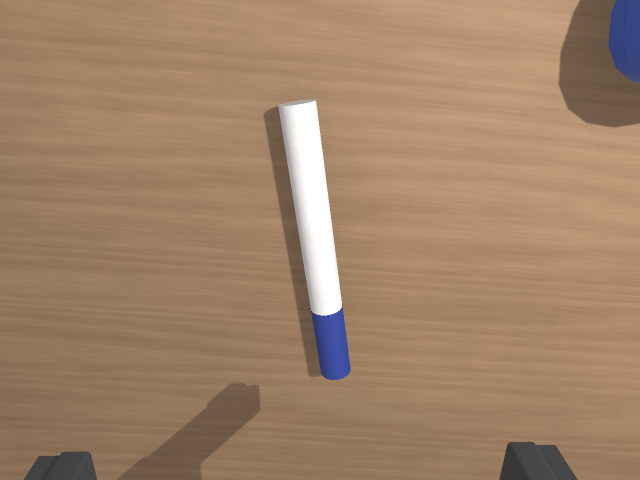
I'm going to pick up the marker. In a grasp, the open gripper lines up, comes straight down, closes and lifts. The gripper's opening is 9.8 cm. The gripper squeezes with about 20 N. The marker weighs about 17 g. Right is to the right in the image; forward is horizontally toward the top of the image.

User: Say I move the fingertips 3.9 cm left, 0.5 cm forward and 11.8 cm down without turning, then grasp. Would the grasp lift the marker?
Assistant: No.

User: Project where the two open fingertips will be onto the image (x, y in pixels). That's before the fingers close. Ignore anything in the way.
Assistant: [117, 253] and [323, 252]

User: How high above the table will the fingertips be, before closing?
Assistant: 0.7 cm

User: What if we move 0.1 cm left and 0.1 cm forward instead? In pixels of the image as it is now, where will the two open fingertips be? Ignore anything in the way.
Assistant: [91, 473] and [496, 464]
